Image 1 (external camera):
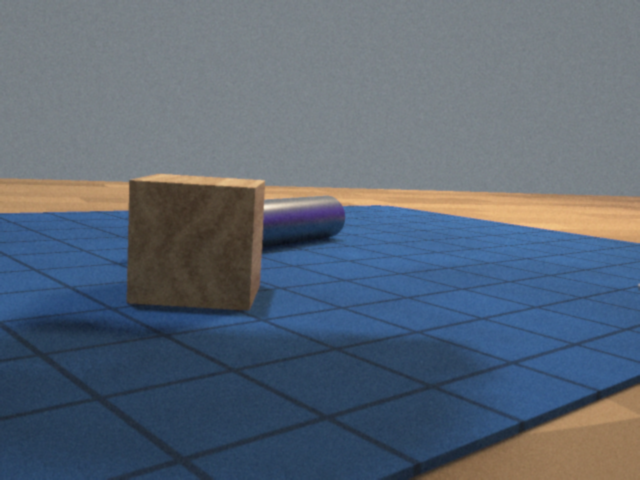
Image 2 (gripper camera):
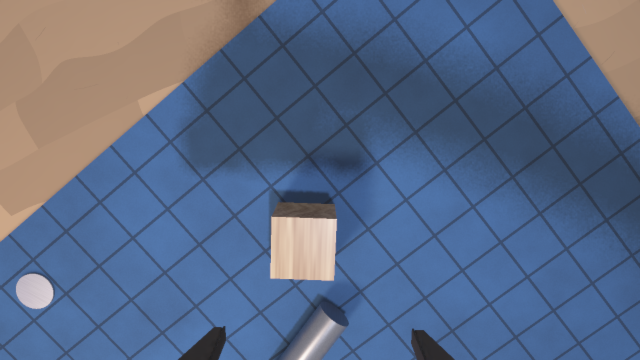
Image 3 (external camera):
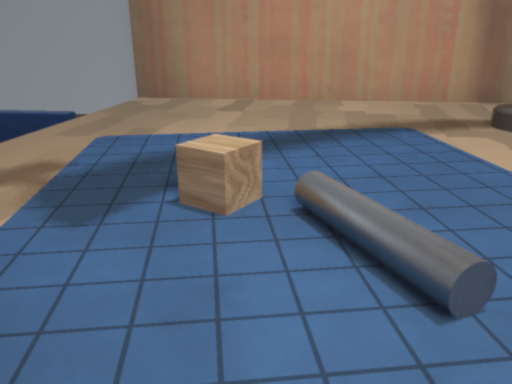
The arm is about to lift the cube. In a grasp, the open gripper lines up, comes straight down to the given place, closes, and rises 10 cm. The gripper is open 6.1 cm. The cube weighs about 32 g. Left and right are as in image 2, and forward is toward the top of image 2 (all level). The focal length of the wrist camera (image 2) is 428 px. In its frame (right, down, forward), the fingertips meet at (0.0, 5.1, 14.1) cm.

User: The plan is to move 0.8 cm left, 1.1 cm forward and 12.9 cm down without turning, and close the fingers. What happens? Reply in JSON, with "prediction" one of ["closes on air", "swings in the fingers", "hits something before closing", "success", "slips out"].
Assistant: {"prediction": "success"}
